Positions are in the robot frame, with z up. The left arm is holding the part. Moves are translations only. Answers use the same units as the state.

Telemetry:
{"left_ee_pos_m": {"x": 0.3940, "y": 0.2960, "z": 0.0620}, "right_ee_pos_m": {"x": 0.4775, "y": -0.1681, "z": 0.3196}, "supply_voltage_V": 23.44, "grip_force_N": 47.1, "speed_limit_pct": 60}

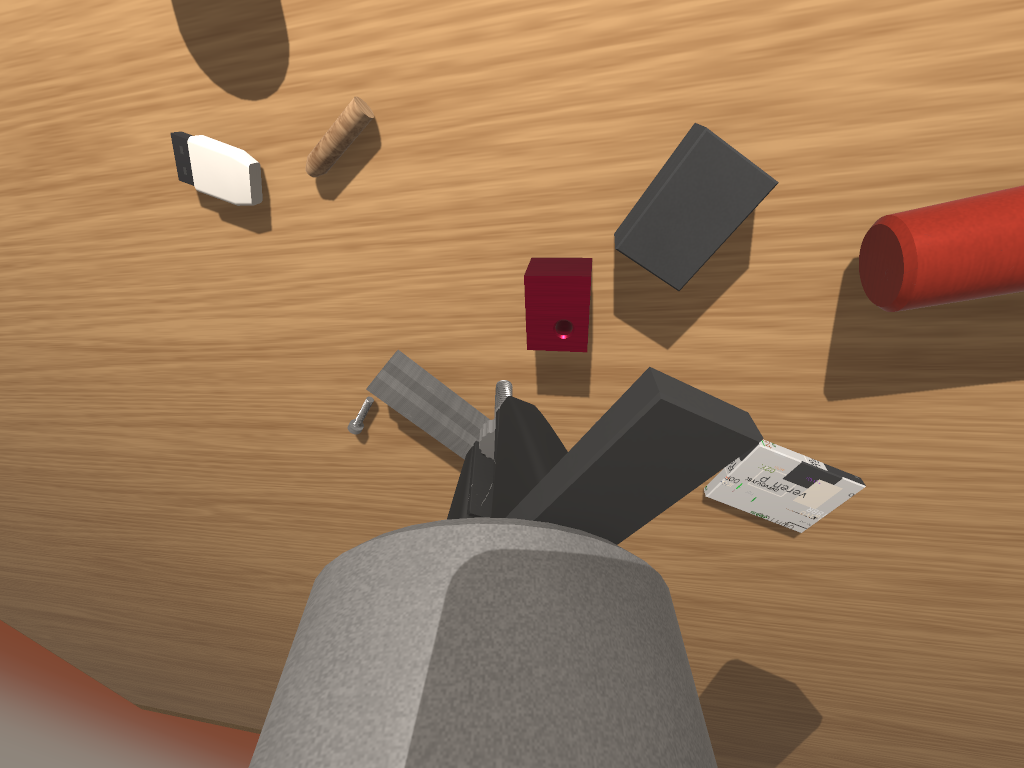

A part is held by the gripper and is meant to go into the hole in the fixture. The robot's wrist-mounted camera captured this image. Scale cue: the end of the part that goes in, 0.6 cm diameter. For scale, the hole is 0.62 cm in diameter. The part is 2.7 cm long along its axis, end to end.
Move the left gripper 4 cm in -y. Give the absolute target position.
{"x": 0.3940, "y": 0.2560, "z": 0.0620}
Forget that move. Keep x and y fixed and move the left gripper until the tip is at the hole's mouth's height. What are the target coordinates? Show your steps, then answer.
Now at {"x": 0.3940, "y": 0.2960, "z": 0.0620}
Move by {"x": 0.0000, "y": 0.0000, "z": -0.0212}
x: 0.3940 + 0.0000 = 0.3940
y: 0.2960 + 0.0000 = 0.2960
z: 0.0620 - 0.0212 = 0.0408
Answer: {"x": 0.3940, "y": 0.2960, "z": 0.0408}
